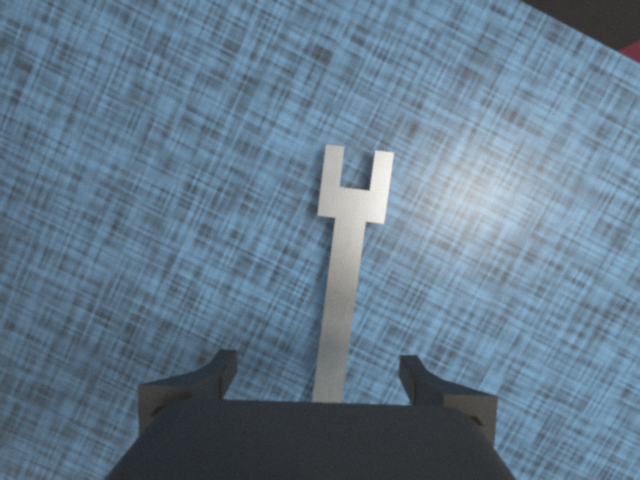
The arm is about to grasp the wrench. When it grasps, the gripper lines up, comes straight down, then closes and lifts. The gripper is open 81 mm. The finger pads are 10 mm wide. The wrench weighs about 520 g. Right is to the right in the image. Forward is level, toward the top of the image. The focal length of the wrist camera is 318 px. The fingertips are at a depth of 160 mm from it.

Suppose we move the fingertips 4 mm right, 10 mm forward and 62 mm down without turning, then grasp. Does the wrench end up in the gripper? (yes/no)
yes
